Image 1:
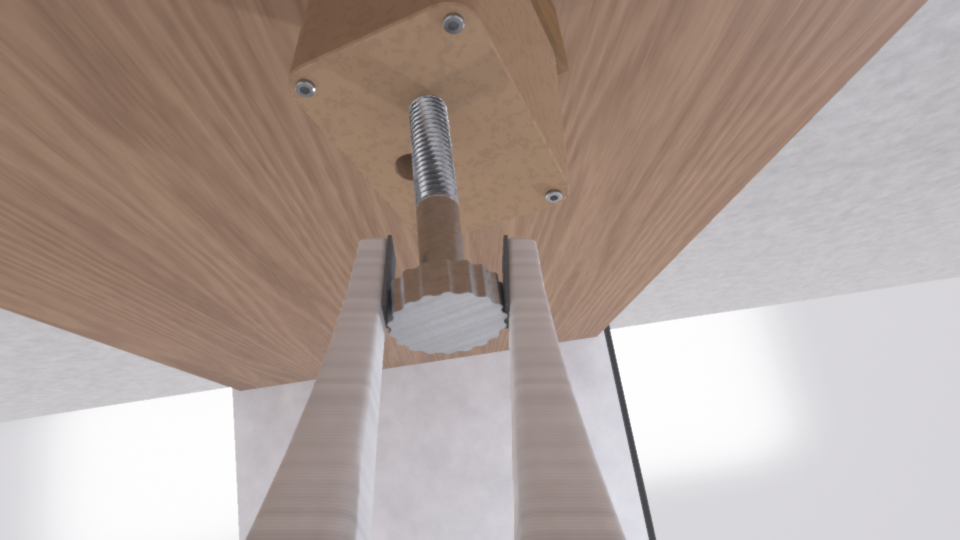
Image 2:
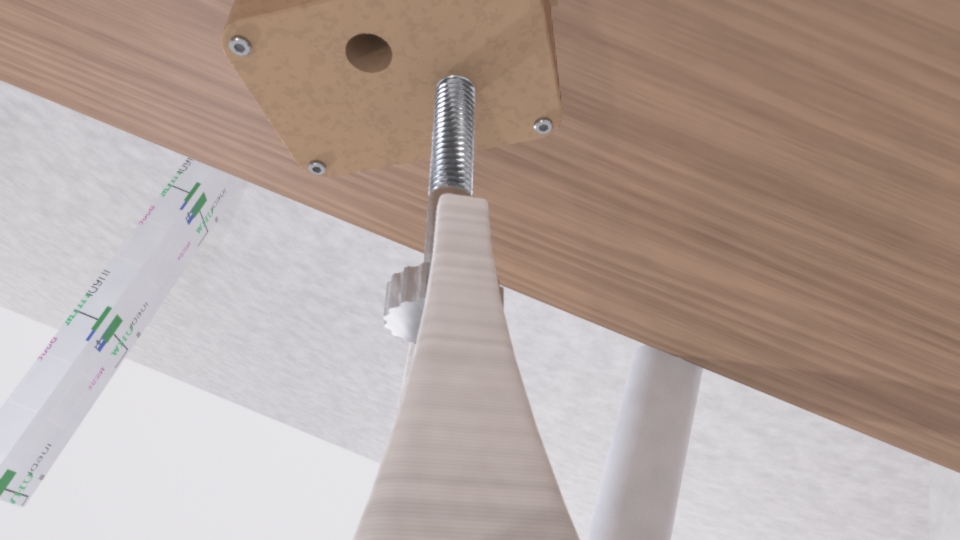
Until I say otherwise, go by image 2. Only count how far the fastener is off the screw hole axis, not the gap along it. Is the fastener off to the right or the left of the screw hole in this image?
The right
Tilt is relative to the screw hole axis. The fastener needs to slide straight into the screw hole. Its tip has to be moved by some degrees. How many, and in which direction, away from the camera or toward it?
6 degrees, away from the camera.
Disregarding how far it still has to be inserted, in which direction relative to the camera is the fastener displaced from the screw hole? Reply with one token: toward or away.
away
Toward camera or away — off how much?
6.7 mm away from the camera.
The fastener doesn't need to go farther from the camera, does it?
No, it doesn't.
